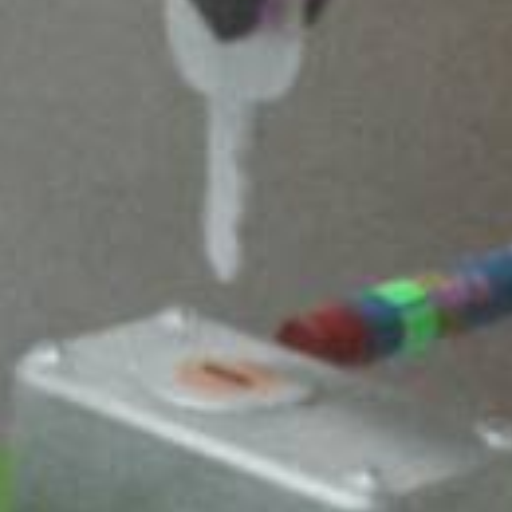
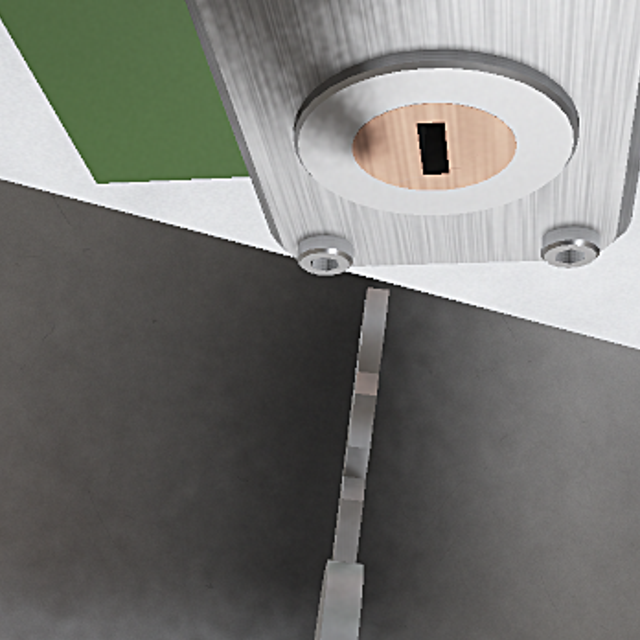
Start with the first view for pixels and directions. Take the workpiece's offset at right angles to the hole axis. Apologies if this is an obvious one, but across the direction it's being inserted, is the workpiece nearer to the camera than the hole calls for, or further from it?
further

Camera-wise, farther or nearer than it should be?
Farther

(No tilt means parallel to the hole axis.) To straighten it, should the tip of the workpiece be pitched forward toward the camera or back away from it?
The tip should be pitched back away from the camera.

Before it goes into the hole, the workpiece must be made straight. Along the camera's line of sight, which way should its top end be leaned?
Toward the camera

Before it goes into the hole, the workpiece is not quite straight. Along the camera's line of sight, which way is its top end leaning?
Away from the camera
